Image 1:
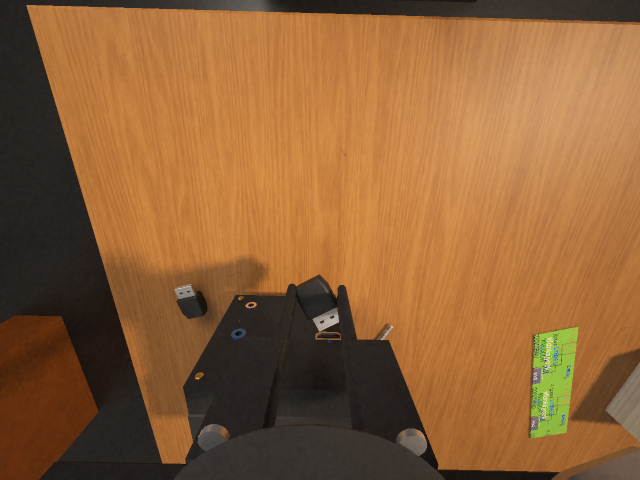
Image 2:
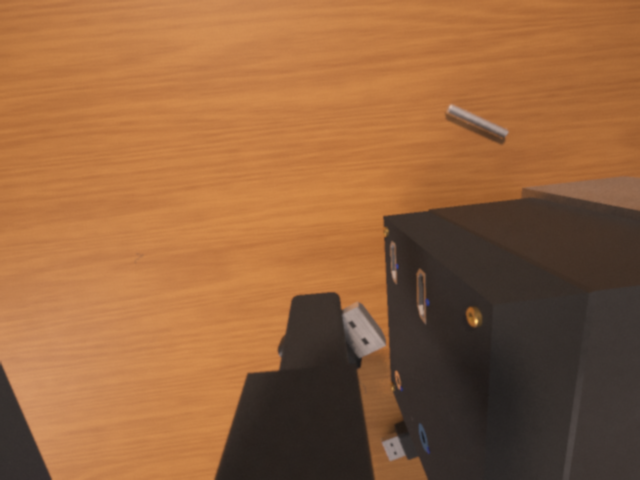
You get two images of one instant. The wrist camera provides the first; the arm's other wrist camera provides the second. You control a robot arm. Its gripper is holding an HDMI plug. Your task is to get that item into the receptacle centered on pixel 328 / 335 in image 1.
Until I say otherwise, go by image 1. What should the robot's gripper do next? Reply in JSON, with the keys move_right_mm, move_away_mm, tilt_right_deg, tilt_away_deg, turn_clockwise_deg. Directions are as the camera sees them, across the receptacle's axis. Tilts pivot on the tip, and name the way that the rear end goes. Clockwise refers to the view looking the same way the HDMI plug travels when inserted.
{"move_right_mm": -0.9, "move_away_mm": 11.9, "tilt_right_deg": 31, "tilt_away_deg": -13, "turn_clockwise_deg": 0}
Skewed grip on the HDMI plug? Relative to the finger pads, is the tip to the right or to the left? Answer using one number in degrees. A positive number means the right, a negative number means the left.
+30
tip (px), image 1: (330, 324)
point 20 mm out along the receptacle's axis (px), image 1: (330, 308)
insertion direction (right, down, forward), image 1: [-0.03, 0.94, 0.34]
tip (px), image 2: (372, 321)
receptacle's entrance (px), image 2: (421, 294)
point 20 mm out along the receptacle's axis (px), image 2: (356, 302)
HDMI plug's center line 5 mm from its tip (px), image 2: (356, 329)
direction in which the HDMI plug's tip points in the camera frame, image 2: [0.80, -0.51, -0.31]
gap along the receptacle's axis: 18 mm
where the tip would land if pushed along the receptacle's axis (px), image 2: (437, 312)
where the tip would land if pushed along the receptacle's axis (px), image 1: (329, 350)
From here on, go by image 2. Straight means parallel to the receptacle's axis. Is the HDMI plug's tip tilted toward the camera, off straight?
Yes.
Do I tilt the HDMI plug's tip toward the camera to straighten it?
No.
